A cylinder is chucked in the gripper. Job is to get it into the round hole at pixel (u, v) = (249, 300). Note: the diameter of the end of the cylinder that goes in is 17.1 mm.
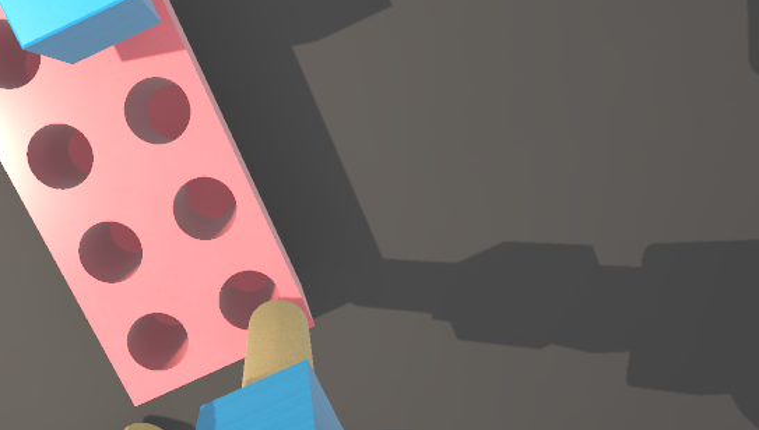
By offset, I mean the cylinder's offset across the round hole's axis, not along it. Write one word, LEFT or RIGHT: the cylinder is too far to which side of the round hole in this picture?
RIGHT

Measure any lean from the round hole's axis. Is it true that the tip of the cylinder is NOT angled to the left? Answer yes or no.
yes

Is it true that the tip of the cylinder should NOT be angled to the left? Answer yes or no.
no

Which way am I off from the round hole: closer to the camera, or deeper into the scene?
Deeper into the scene.

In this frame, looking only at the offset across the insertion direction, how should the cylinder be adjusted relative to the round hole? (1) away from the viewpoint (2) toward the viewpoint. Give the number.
2

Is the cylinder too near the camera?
No

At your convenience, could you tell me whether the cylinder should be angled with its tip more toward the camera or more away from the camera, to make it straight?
Away

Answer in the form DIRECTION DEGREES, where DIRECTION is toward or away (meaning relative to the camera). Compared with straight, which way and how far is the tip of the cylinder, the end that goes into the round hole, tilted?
toward 3
